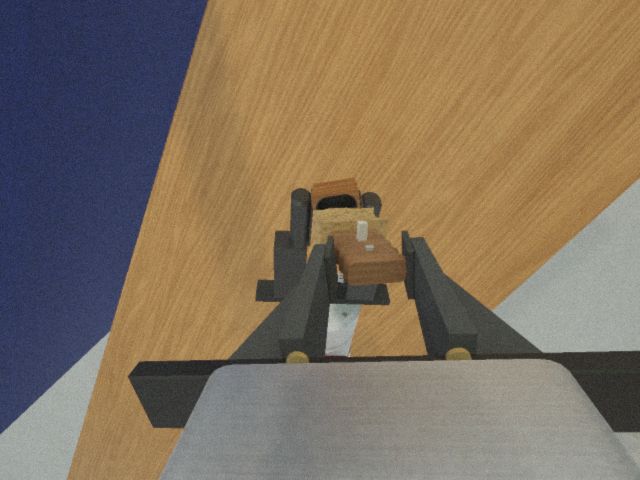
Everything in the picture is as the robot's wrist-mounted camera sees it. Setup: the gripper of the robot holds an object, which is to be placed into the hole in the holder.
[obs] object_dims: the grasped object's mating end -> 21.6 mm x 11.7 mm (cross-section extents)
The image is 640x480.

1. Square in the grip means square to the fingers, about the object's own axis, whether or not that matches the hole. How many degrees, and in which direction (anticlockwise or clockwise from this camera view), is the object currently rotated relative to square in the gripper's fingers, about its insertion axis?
7°, clockwise

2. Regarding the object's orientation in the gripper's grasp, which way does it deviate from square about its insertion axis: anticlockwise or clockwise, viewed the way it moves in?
Clockwise

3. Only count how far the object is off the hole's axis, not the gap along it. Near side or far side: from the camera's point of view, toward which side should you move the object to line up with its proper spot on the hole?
Near side

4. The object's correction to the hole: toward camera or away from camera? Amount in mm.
Toward camera, 2.8 mm.

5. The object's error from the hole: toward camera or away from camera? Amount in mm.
Away from camera, 2.8 mm.

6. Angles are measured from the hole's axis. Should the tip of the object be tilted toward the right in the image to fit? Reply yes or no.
yes

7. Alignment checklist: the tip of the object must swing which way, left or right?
right

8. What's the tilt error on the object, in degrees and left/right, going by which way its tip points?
11° left

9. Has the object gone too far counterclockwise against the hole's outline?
No
